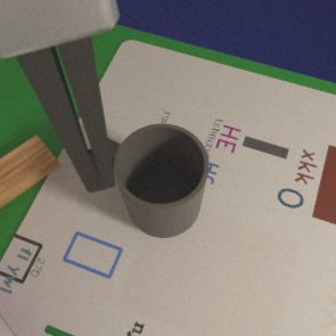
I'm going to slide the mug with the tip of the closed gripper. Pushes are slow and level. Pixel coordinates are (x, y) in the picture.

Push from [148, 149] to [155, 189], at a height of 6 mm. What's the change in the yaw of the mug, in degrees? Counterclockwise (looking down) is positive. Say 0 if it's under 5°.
0
